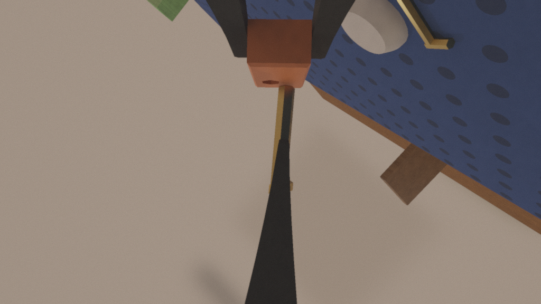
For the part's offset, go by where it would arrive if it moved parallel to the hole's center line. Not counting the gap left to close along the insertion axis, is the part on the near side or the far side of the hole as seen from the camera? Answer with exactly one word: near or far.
far
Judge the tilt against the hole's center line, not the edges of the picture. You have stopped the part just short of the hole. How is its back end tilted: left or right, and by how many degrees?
Left, 3°
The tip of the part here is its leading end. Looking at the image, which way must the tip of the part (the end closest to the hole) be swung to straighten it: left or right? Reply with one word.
left
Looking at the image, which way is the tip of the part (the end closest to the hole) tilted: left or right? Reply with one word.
right
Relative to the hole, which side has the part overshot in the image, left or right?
Right
